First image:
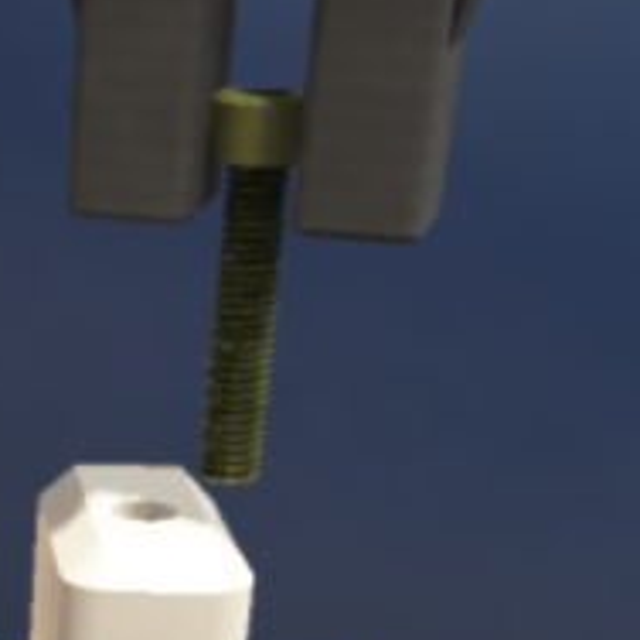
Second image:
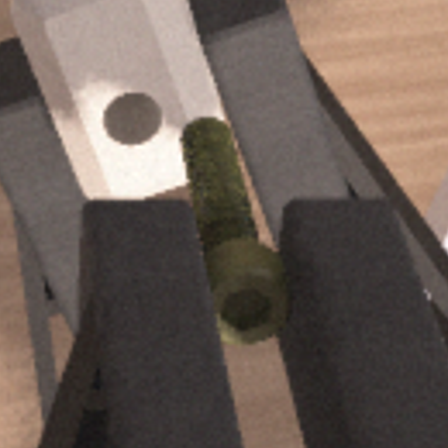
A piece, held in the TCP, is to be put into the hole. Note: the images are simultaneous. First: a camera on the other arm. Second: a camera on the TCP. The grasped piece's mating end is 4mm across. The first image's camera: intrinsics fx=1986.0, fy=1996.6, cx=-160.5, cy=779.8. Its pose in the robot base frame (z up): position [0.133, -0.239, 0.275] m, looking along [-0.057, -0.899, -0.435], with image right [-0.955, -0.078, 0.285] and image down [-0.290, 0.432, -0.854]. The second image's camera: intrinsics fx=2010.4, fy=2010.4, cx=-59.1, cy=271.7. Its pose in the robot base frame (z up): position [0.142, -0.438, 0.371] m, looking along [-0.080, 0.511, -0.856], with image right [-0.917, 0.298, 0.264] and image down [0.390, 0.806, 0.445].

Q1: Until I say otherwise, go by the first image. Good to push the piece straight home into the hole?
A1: No. Move the piece 5 mm to the left and 1 mm away from the viewer. Then push it straight in.

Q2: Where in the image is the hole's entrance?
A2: (144, 511)

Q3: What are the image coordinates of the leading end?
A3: (227, 475)

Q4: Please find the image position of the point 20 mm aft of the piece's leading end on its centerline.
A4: (260, 149)

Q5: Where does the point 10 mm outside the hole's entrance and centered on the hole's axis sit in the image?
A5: (157, 359)

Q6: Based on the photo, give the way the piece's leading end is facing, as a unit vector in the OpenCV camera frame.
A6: [-0.01, 0.90, 0.43]

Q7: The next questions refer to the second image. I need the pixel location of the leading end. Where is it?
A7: (205, 138)

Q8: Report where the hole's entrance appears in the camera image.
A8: (132, 119)

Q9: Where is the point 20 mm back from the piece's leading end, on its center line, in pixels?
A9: (239, 282)

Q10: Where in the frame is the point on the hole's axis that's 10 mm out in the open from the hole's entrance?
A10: (144, 184)

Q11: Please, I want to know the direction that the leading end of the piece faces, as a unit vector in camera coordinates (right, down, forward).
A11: [0.00, -0.53, 0.85]

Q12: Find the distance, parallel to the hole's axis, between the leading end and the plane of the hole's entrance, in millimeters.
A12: 3 mm

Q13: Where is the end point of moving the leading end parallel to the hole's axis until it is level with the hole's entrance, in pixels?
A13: (200, 119)

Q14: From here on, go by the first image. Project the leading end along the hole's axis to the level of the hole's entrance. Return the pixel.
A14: (223, 522)

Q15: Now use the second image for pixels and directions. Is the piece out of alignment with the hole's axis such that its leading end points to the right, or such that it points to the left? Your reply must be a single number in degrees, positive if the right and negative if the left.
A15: 0
